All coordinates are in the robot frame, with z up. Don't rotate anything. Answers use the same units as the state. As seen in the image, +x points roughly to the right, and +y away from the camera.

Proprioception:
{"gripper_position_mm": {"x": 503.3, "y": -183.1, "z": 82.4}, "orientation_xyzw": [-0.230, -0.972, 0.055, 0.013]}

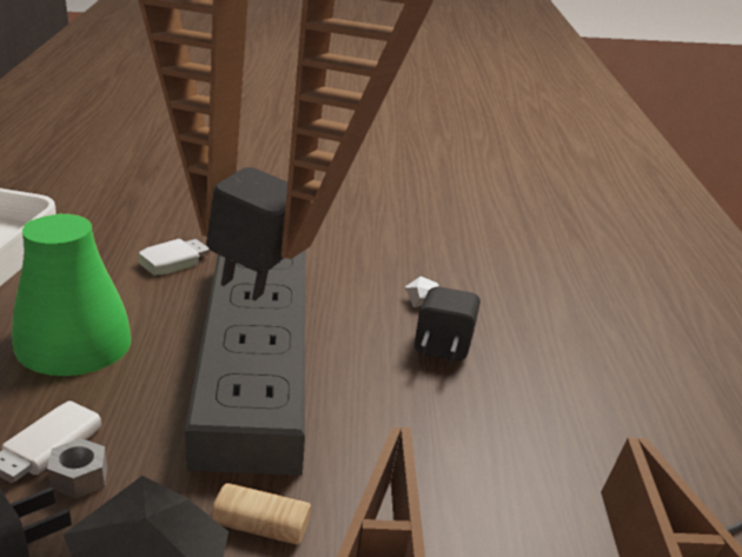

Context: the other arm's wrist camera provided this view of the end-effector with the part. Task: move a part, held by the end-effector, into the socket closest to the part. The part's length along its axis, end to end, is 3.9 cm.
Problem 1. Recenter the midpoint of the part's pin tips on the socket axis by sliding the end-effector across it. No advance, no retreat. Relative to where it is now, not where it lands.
{"x": 4.4, "y": -1.3, "z": 0.0}
